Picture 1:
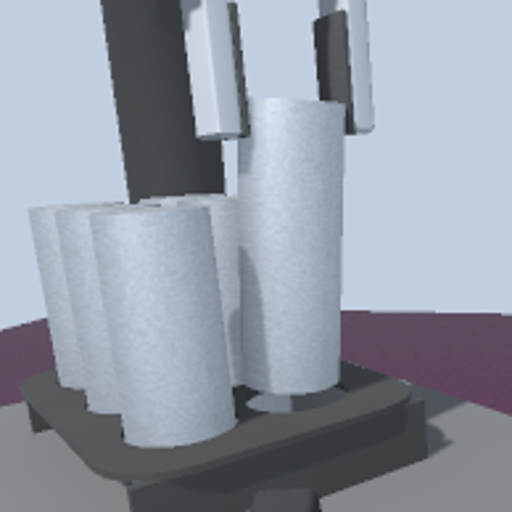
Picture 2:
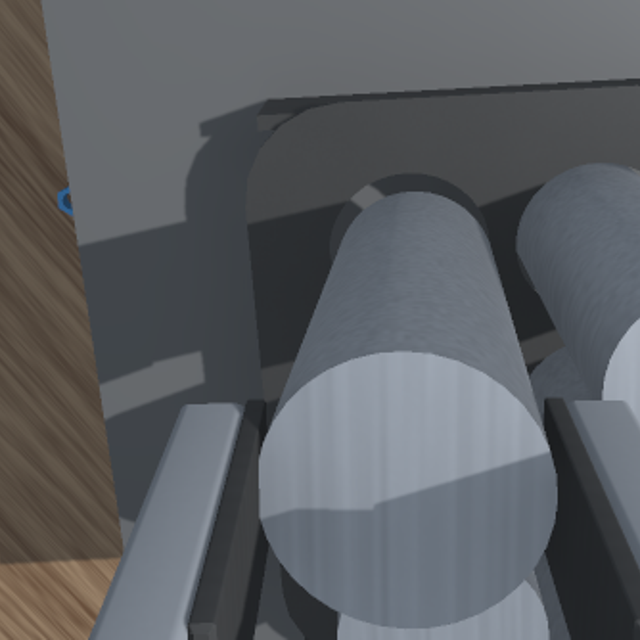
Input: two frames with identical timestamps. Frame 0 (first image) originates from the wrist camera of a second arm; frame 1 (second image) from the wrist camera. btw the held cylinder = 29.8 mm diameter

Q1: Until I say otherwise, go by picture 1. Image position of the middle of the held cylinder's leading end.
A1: (290, 377)
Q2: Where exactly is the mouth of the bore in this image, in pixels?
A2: (296, 394)
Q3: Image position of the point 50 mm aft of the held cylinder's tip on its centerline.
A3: (291, 212)
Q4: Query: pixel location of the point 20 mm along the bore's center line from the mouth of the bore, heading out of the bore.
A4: (290, 331)
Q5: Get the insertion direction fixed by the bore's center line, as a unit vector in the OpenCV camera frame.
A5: [0.05, 0.96, 0.26]
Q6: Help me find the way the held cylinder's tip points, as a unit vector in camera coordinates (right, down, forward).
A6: [-0.05, 0.96, 0.28]
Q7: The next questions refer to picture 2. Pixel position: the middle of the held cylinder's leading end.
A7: (415, 267)
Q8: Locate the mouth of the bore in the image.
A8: (410, 251)
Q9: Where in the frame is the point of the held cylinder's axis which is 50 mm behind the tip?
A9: (410, 372)
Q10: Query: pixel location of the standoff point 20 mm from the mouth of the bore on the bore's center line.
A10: (415, 290)
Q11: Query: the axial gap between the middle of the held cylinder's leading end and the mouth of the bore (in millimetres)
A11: 5 mm
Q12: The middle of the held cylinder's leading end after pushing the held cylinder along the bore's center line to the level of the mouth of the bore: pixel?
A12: (413, 258)
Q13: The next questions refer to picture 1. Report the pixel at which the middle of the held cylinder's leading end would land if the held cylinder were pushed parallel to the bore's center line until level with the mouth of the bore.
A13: (292, 394)
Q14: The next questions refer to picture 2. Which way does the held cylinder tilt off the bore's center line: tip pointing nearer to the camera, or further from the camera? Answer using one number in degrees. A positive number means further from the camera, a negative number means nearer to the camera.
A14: 5
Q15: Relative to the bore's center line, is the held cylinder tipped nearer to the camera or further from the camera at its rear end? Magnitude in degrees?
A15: nearer, 5 degrees
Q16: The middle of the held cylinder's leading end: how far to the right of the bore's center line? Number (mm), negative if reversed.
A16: 0
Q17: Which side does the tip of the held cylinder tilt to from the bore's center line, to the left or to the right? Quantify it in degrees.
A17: right, 3 degrees
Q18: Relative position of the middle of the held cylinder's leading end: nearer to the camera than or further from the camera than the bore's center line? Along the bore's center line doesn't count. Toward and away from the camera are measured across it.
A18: further
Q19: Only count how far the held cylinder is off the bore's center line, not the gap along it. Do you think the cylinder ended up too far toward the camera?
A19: No
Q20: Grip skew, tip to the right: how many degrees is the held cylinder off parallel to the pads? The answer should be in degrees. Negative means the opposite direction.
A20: 4
